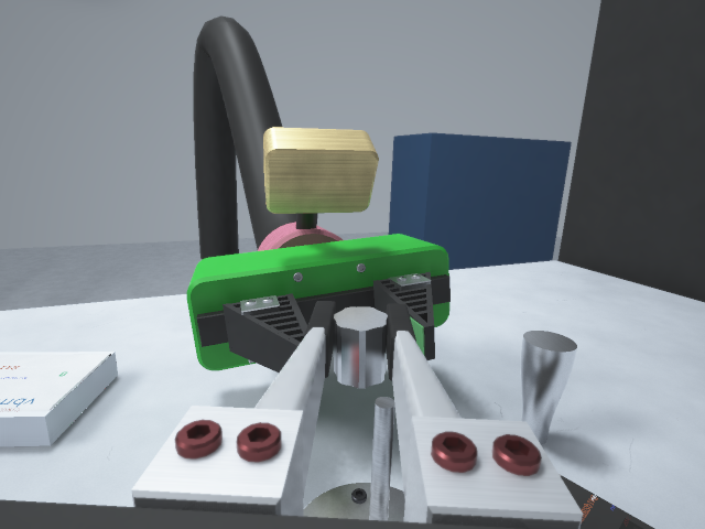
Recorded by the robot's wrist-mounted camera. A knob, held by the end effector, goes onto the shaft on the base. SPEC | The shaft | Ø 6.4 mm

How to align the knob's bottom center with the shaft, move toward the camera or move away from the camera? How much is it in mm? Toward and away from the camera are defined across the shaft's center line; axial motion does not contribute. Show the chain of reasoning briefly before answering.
Bottom at (360, 373), shaft at (385, 402)
Gap along the axis ≈ 11.7 mm
Pushed straight on, it lands at (358, 407)
Its miss has a component of 7.0 px toward the camera
Scale that way ≈ 1.92 px/mm
Offset = 7.0 / 1.92 = 3.6 mm
Final answer: away, 3.6 mm

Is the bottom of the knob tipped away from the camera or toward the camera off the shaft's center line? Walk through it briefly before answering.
If it were straight, the knob would be seen about 60° from end-on
It's seen about 57° from end-on
Its tail end leans 60 - 57 = 3° toward the camera, so its bottom points away from the camera
Final answer: away
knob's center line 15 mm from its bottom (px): (360, 327)
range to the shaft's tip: 13.1 cm
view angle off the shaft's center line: 56°
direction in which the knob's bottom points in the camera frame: [0.00, 0.95, 0.31]
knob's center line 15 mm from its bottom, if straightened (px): (362, 326)
